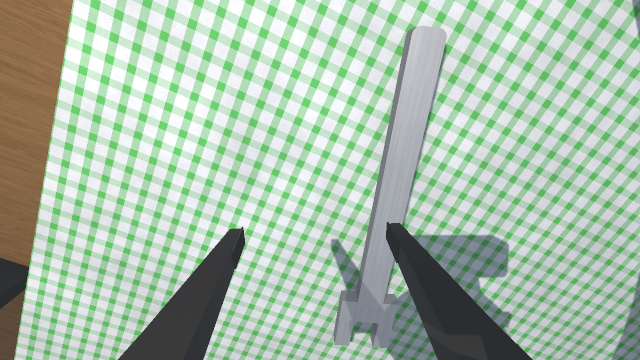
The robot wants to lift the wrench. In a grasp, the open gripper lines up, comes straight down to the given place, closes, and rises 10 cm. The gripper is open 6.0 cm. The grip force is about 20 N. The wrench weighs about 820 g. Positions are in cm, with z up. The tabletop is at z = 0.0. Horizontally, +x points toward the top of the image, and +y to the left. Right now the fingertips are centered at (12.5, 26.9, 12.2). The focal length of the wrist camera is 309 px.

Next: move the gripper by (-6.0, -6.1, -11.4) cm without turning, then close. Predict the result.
It's held firmly, and lifts cleanly.

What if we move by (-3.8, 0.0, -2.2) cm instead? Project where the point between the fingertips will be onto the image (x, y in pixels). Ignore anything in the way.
(315, 273)

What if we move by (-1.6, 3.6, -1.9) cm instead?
(242, 241)
